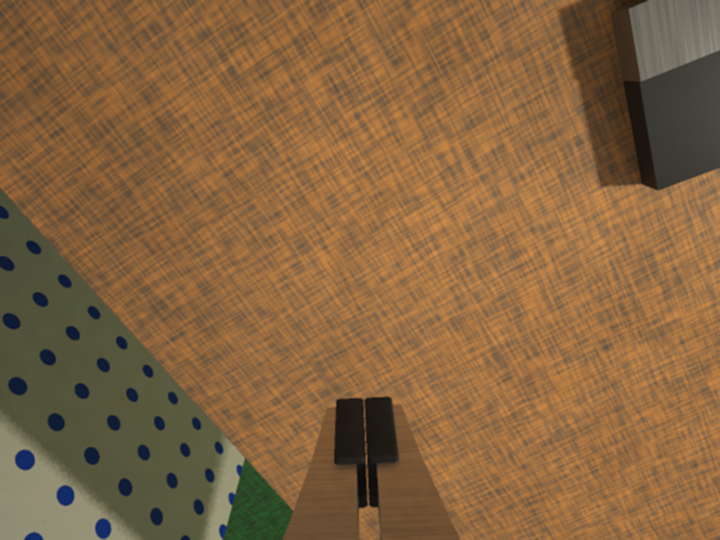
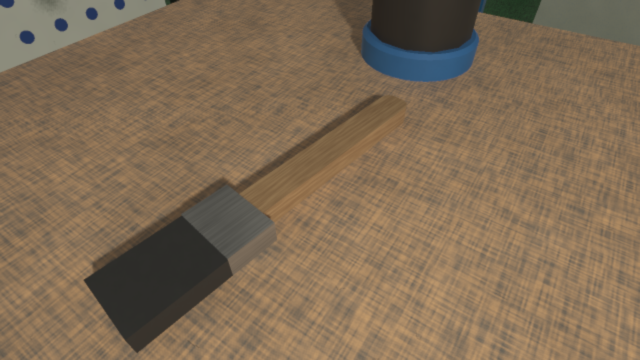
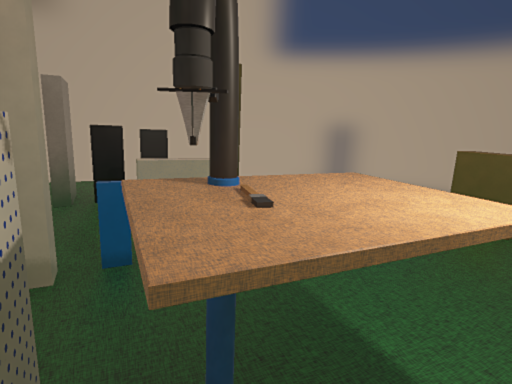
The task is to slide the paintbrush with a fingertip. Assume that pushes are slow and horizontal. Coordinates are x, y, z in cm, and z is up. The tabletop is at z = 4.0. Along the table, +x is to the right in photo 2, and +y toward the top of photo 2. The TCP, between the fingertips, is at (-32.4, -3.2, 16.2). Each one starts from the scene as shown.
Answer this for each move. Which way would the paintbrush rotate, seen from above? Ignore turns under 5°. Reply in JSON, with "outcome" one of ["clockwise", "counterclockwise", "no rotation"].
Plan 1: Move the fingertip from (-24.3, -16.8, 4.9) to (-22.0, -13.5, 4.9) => {"outcome": "no rotation"}
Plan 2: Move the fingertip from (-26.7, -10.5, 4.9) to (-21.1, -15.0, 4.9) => {"outcome": "counterclockwise"}
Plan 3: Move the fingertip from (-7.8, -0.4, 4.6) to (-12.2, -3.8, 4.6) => {"outcome": "no rotation"}
